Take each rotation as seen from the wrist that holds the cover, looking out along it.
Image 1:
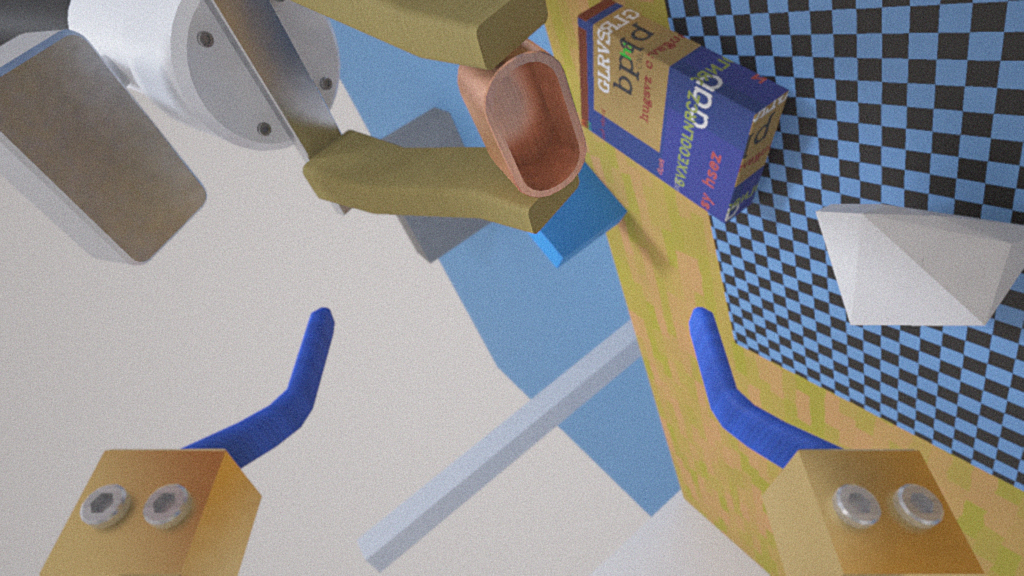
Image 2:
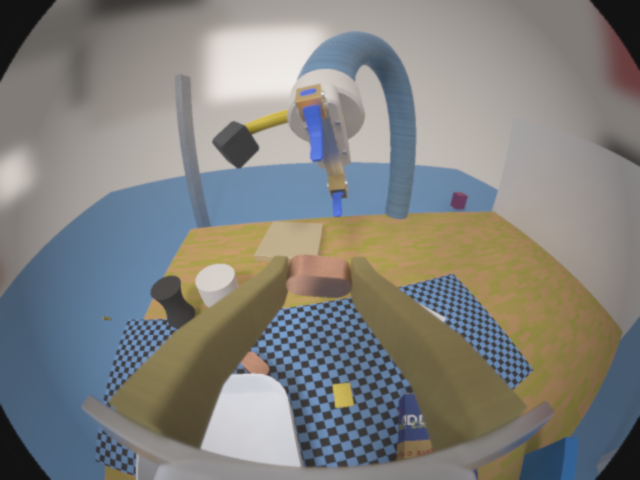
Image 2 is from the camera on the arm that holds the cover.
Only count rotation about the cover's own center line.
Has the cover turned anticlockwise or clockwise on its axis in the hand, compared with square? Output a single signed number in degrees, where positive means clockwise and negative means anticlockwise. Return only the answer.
7
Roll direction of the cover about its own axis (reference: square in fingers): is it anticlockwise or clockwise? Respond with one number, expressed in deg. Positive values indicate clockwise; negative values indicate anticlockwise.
7
